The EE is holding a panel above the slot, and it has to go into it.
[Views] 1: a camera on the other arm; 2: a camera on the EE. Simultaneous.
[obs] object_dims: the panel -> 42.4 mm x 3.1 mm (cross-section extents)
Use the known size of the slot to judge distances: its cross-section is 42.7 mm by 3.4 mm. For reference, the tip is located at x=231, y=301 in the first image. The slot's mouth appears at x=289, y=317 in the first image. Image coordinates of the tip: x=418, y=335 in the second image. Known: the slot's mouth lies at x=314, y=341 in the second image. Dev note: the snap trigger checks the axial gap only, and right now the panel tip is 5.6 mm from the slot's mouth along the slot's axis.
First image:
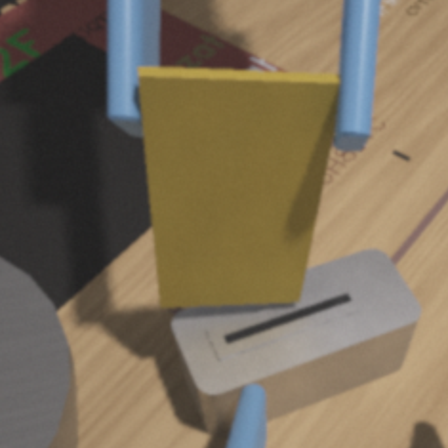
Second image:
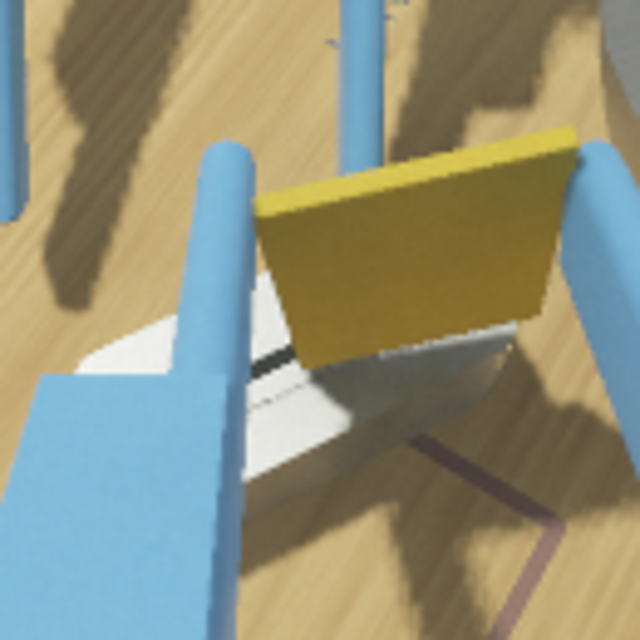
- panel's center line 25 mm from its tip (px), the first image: x=234, y=243
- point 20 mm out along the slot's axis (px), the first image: x=290, y=277
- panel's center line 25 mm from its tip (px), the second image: x=417, y=291
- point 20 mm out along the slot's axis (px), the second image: x=316, y=301
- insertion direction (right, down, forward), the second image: [0.00, 0.45, 0.89]
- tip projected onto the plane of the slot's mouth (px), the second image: x=416, y=346
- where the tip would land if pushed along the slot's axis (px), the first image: x=232, y=312

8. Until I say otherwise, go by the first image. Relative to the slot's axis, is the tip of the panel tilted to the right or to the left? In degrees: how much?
6 degrees left

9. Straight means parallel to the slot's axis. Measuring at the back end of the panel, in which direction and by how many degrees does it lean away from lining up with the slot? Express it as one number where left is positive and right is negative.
-6°

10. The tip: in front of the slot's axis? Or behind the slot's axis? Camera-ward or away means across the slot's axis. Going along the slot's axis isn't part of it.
behind

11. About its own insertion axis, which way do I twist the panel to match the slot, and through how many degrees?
Counterclockwise, through 15 degrees.

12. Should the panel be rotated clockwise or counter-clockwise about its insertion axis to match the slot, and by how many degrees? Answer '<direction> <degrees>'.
counter-clockwise 15

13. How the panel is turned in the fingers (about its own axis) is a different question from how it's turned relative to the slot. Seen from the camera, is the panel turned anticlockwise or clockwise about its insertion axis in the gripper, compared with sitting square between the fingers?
Anticlockwise

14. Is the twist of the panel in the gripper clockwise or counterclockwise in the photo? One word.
counterclockwise

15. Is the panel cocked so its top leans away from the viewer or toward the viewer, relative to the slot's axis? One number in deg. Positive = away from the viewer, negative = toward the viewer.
3

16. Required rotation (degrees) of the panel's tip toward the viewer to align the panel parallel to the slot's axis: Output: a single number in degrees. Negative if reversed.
-3
